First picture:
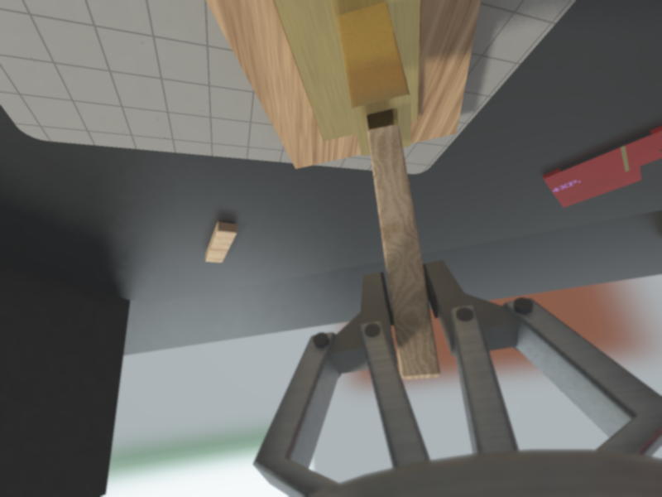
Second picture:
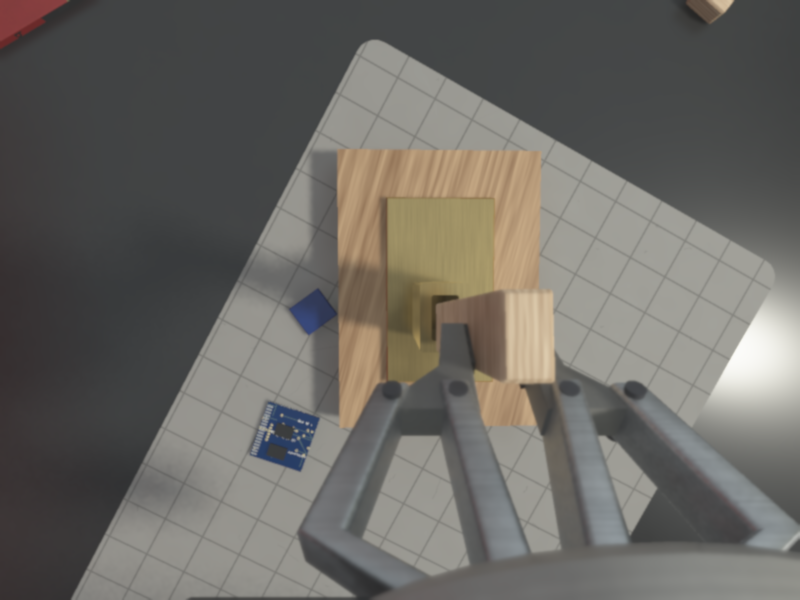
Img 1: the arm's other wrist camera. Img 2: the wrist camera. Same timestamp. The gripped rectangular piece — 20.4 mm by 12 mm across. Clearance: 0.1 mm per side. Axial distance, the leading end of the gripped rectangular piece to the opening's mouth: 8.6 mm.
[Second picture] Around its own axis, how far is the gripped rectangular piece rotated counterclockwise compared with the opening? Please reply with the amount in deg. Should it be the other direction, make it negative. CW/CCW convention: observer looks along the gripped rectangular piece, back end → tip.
0

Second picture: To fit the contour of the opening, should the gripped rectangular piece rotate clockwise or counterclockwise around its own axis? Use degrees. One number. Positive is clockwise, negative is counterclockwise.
0

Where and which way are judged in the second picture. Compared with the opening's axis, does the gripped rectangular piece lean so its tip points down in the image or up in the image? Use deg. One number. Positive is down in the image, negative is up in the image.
6

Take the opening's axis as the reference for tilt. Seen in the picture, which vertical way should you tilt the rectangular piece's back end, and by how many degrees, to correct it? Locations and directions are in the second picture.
Down, 6°

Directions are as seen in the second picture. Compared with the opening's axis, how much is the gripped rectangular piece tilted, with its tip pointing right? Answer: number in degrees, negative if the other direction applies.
-2

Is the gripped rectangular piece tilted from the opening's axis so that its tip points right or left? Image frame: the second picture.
left

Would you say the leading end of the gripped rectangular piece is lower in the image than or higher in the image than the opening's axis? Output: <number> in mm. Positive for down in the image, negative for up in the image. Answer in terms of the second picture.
3.3

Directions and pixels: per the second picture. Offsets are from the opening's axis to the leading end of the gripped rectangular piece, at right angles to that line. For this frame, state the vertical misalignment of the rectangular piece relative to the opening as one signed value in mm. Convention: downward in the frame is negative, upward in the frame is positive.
-3.3 mm

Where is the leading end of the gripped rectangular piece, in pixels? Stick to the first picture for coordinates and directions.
(384, 140)

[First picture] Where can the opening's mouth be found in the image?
(383, 128)

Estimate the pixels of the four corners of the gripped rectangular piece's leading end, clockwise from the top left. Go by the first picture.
(369, 129), (396, 124), (397, 150), (373, 154)

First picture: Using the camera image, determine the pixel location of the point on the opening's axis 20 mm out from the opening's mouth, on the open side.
(391, 168)

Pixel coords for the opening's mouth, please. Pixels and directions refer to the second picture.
(445, 317)

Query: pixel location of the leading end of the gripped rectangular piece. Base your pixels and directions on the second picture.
(449, 327)

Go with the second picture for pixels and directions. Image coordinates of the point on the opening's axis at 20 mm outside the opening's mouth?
(452, 322)

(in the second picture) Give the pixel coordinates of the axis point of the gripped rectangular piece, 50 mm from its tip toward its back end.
(480, 330)

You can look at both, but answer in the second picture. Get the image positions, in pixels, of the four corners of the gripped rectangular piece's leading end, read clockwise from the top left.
(438, 306), (461, 306), (461, 348), (438, 349)

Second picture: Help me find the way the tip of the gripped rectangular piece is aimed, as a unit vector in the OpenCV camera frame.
[-0.07, 0.05, 1.00]

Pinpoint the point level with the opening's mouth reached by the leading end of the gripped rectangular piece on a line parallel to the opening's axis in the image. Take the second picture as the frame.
(446, 325)

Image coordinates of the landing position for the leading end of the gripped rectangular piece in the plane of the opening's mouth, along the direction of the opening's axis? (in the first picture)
(380, 123)
